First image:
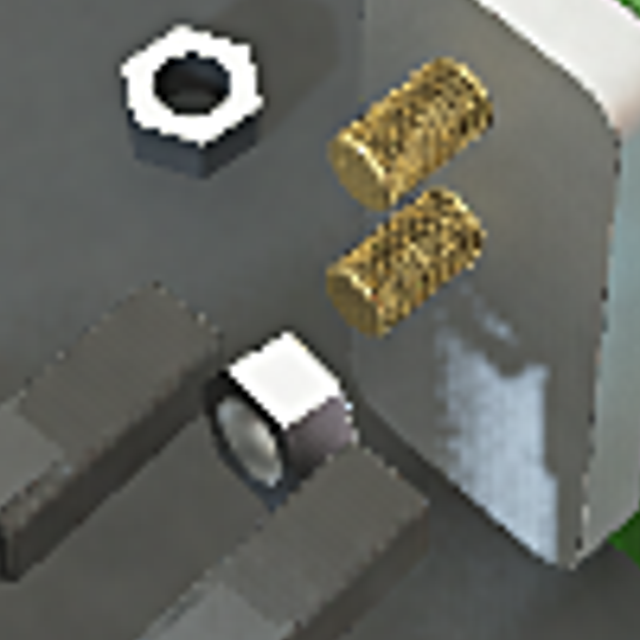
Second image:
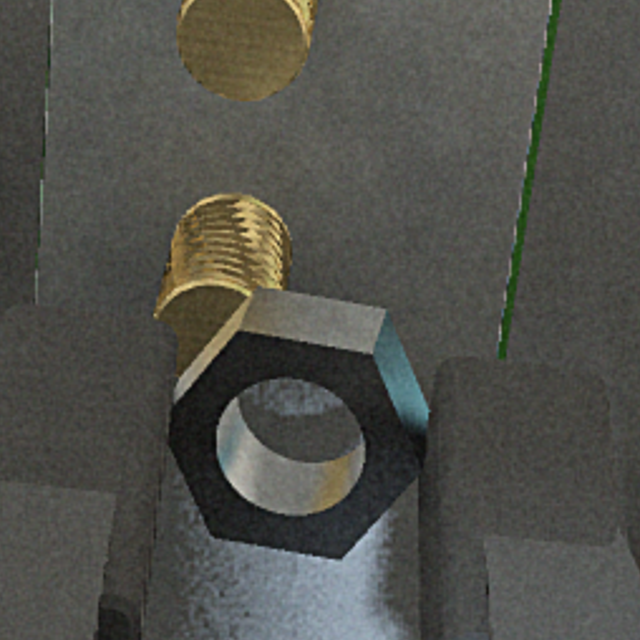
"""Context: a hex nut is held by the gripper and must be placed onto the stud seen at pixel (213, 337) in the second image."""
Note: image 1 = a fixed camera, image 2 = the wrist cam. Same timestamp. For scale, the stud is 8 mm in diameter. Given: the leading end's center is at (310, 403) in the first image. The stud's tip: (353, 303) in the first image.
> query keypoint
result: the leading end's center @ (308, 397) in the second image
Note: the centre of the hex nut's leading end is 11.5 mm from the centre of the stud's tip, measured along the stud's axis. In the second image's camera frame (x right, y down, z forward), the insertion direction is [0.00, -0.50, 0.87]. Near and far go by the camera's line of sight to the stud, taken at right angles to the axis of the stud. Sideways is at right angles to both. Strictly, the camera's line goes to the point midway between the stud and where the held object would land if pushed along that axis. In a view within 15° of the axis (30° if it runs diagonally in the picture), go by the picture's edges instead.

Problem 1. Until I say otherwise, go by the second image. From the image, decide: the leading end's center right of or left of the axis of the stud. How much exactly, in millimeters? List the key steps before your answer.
Leading end at (308, 397), stud at (213, 337)
Gap along the axis ≈ 11.5 mm
Pushed straight on, it lands at (320, 306)
Its miss has a component of 100.1 px right
Scale that way ≈ 16.33 px/mm
Offset = 100.1 / 16.33 = 6.1 mm
Final answer: right, 6.1 mm
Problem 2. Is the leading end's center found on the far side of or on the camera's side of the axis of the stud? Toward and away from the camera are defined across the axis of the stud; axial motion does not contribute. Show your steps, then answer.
The second image: leading end at (308, 397), stud at (213, 337)
The first image: leading end at (310, 403), stud at (353, 303)
Let g be the gap along the axis, d the offset away from the second image's camera, and s the offset to the right in the second image
s ≈ 6.1 mm
In the second image it looks 2.2 mm out along the axis: 0.47 g + 0.88 d - 0.03 s = 2.2
In the first image it looks 8.3 mm out along the axis: 0.91 g + 0.38 d - 0.15 s = 8.3
Solving: g = 11.6 mm, d = -3.5 mm
Final answer: camera's side
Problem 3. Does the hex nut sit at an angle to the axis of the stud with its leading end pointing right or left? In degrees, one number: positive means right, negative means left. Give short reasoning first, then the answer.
Leading end at (308, 397)
10 mm back along its center line: (281, 472)
If it were straight, that would be at (295, 487)
The difference has a component of 17.1 px left
At about 18.51 px/mm, that's 17.1 / 18.51 = 0.9 mm
Its back end leans asin(0.9 / 10) = 5° that way, so its leading end points right
Final answer: 5
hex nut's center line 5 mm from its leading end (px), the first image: (266, 431)
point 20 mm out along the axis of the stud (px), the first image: (190, 435)
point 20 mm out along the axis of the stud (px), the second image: (178, 505)
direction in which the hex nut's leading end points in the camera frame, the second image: [0.08, -0.42, 0.91]
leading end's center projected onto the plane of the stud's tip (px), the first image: (403, 326)
